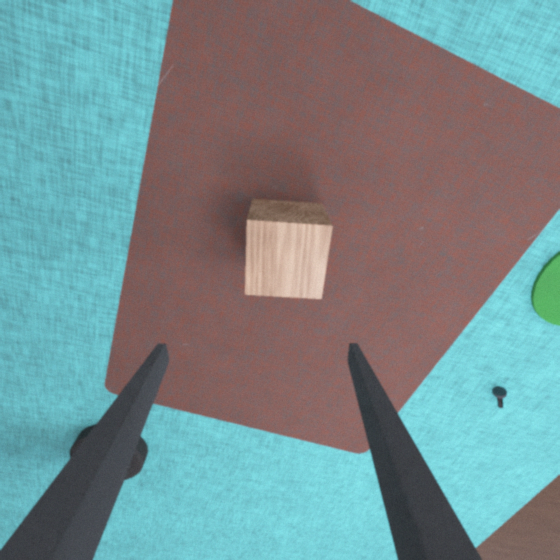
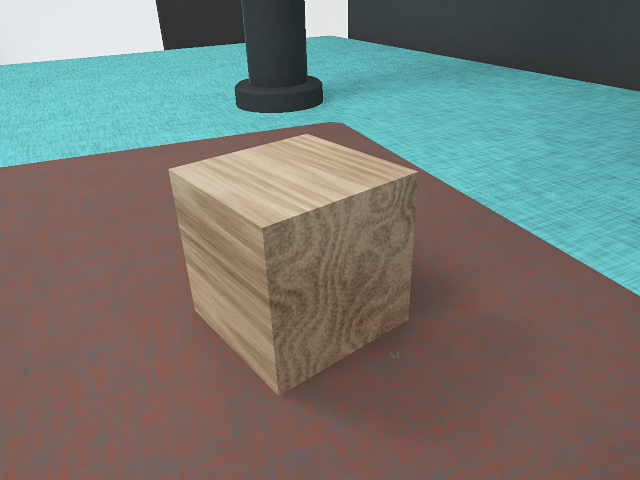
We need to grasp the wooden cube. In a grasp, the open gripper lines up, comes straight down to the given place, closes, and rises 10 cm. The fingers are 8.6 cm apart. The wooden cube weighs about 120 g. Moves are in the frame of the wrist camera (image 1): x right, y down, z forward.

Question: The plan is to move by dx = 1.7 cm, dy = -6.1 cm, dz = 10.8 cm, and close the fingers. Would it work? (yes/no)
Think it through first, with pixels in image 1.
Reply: Open fingertips: (235, 246) and (341, 246)
Their height above the table: 3.0 cm
Way in: clear.
The fingers overlap it by 2.9 cm from their tips.
Width at the pads: 5.9 cm
Once gripped, the pads press on it head-on.
Weight: about 120 g
Center of mass: (285, 246), 0.1 cm horizontally from the middle of where it's gripped
The pads can hold that.
Answer: yes

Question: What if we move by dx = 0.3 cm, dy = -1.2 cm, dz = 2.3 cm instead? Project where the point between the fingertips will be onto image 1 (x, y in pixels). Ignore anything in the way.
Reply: (266, 319)

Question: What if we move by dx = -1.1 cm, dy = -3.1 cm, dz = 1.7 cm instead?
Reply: (240, 285)
